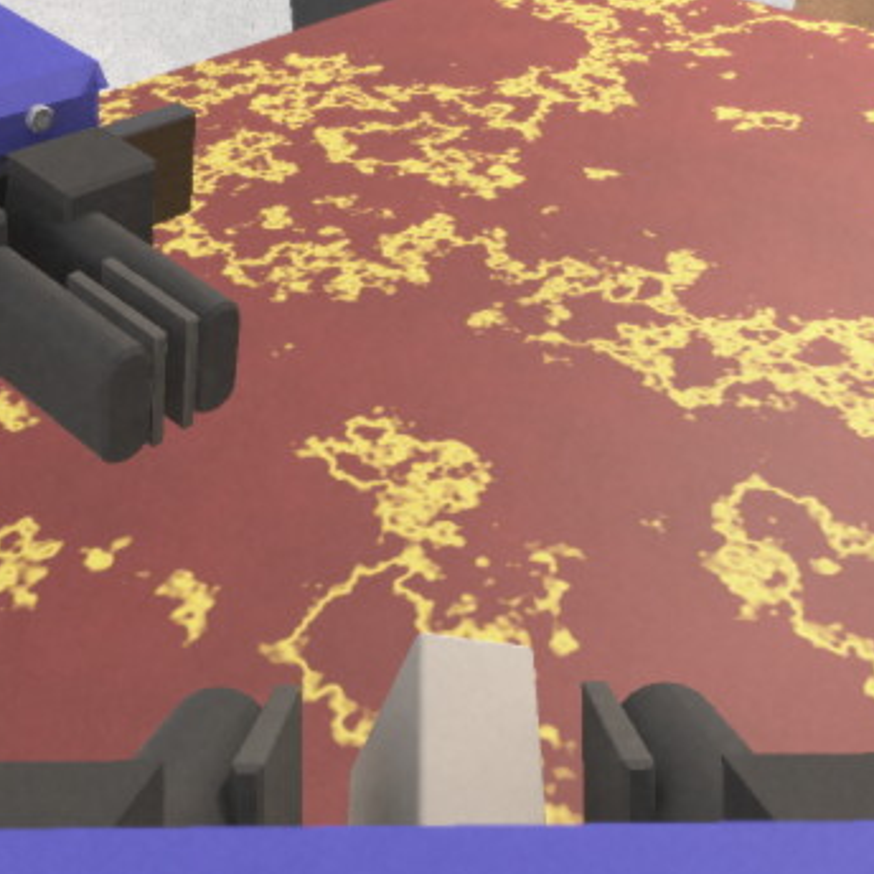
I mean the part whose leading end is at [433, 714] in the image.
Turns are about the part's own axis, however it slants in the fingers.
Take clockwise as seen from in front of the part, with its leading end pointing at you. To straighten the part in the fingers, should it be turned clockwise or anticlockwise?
Clockwise
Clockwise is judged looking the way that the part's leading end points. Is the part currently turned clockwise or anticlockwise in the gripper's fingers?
Clockwise
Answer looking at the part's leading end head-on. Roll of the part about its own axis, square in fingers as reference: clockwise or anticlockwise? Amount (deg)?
15° anticlockwise
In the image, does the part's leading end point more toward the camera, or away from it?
Away
